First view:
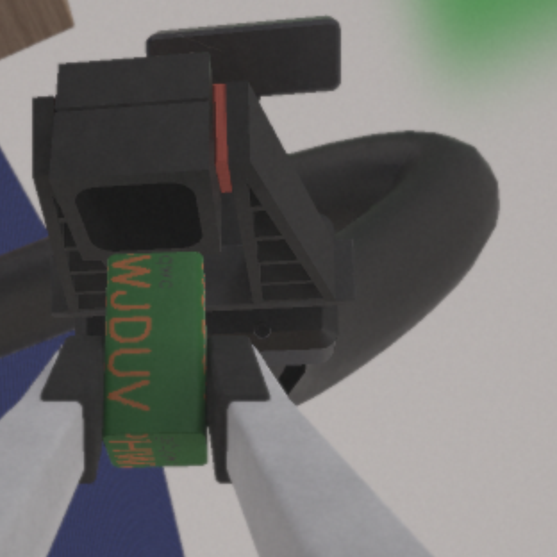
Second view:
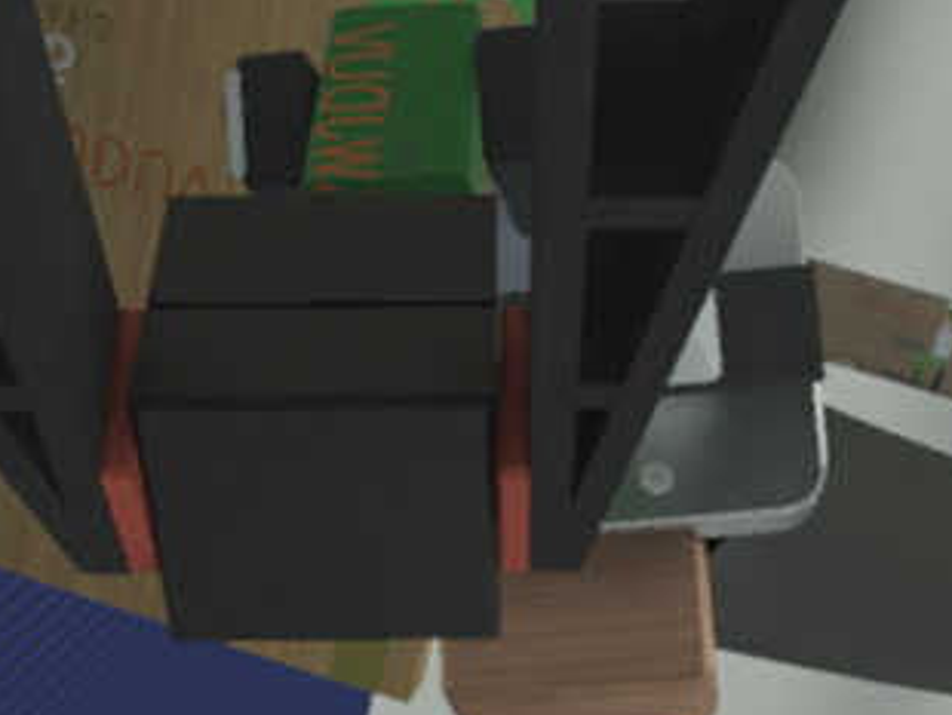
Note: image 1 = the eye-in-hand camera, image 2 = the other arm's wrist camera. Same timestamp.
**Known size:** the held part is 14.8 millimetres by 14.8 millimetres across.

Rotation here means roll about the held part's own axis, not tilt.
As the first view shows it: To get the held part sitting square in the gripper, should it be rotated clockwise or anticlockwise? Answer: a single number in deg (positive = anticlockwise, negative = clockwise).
-4
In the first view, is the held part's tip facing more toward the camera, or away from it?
away
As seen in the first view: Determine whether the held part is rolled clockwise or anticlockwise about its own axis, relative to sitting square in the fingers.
anticlockwise
